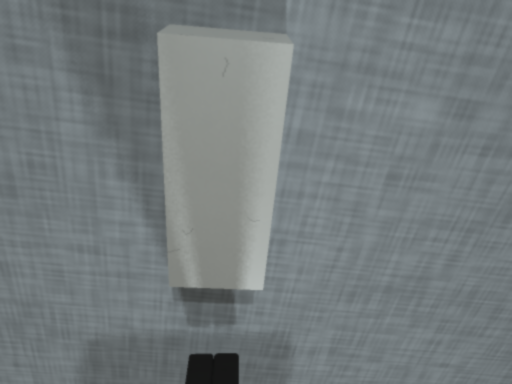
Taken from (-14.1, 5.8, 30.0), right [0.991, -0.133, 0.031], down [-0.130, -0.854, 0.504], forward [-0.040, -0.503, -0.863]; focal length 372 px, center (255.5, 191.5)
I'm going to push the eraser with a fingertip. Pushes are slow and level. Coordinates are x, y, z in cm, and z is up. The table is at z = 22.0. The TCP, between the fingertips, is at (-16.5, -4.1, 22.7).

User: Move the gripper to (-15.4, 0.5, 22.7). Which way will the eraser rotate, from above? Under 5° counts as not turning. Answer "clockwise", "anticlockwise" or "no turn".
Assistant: no turn
